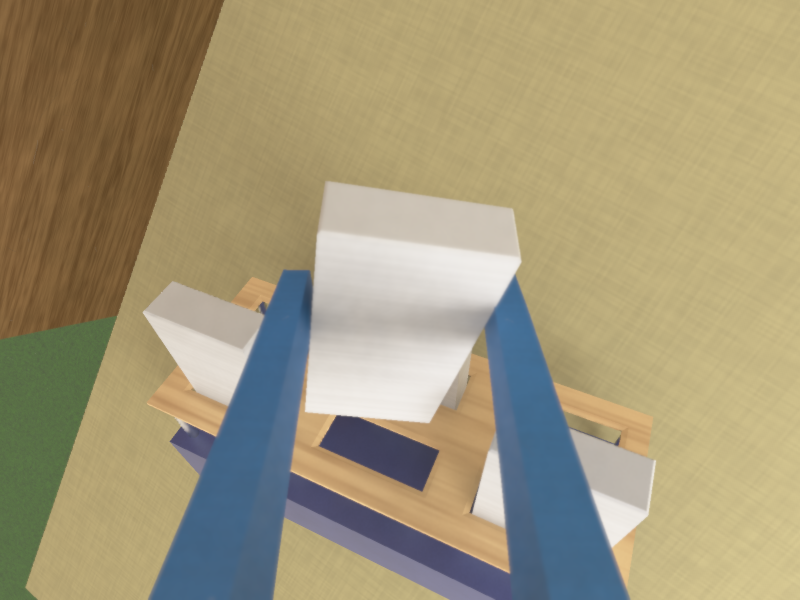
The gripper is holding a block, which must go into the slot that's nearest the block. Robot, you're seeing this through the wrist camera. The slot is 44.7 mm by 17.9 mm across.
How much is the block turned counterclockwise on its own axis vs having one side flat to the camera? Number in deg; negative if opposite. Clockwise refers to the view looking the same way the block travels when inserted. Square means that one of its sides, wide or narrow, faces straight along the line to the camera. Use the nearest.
12
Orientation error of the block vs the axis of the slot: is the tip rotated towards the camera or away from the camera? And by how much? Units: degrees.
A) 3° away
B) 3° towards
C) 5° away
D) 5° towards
C
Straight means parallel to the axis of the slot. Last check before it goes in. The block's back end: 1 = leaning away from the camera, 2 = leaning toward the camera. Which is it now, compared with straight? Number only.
2
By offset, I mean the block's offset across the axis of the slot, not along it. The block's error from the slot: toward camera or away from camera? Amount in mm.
Away from camera, 5.4 mm.
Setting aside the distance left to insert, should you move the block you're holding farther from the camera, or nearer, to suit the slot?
Nearer
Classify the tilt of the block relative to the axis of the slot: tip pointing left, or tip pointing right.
Left
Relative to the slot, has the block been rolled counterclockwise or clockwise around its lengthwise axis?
Counterclockwise
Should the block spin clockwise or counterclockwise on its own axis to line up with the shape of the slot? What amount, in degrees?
Clockwise, 24°
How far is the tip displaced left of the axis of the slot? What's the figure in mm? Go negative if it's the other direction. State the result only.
0.7
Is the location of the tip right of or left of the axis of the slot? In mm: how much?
Left, 0.7 mm
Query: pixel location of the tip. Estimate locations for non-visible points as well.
x=369, y=397
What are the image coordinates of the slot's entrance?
x=378, y=446
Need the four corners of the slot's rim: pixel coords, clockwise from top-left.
x=339, y=407, x=440, y=448, x=422, y=491, x=317, y=444
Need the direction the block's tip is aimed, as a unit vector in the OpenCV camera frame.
[-0.18, 0.58, 0.80]
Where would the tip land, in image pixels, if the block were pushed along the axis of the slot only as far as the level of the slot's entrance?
x=374, y=434
